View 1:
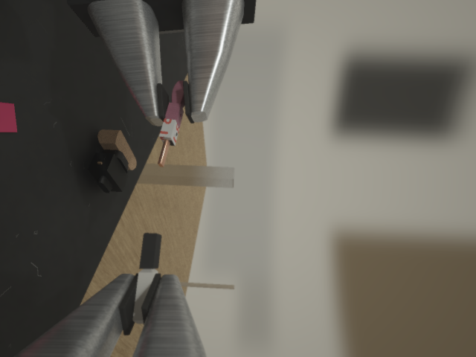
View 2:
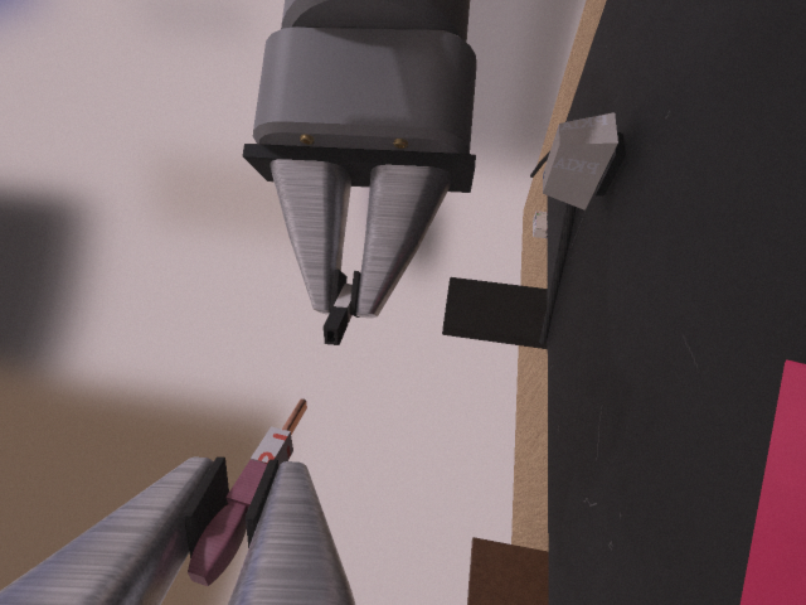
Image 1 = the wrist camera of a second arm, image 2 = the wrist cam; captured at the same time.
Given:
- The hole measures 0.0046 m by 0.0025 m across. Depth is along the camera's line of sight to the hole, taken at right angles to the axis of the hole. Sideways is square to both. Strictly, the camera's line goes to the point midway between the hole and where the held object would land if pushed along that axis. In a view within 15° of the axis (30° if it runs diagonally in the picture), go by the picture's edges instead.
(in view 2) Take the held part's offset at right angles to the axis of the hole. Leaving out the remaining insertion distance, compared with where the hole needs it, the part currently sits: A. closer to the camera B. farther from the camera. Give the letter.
B

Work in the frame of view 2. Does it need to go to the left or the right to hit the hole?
left

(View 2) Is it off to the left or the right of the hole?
right

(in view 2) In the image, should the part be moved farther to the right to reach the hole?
No

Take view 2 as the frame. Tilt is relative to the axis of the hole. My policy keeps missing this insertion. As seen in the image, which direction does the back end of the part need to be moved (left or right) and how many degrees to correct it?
Right, 6 degrees

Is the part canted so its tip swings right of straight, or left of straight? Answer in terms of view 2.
Right

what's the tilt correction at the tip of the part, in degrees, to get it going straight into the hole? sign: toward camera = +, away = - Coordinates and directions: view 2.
-6°
